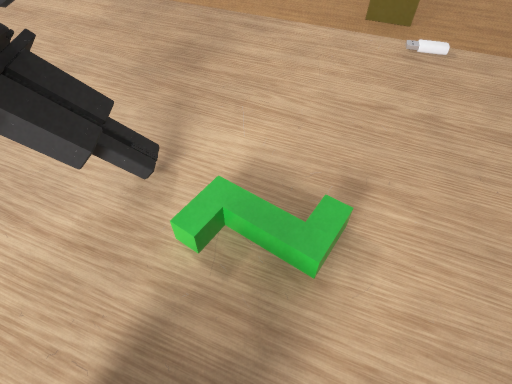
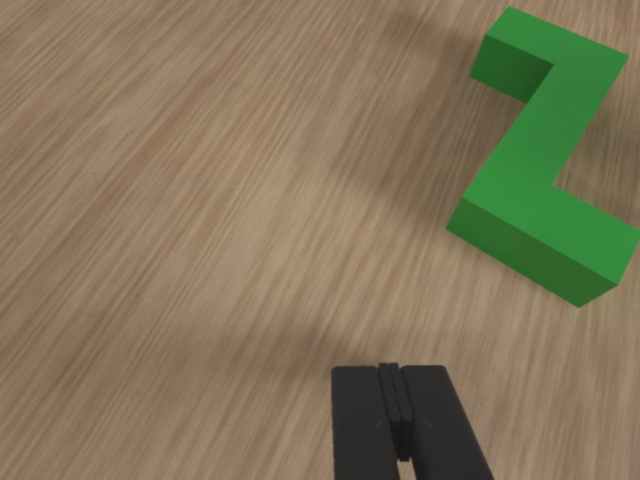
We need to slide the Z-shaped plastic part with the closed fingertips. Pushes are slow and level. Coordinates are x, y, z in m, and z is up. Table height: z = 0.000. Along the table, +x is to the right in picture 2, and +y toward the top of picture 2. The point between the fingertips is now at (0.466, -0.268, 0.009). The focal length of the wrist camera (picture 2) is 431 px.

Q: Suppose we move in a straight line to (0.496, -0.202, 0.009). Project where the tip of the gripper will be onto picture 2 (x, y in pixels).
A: (473, 153)

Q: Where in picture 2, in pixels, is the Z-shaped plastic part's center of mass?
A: (539, 140)

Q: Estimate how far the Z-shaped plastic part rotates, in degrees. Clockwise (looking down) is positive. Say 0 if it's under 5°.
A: 7

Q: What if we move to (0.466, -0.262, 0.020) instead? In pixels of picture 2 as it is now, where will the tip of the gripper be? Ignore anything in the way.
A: (391, 343)

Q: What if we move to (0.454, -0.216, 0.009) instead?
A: (334, 193)
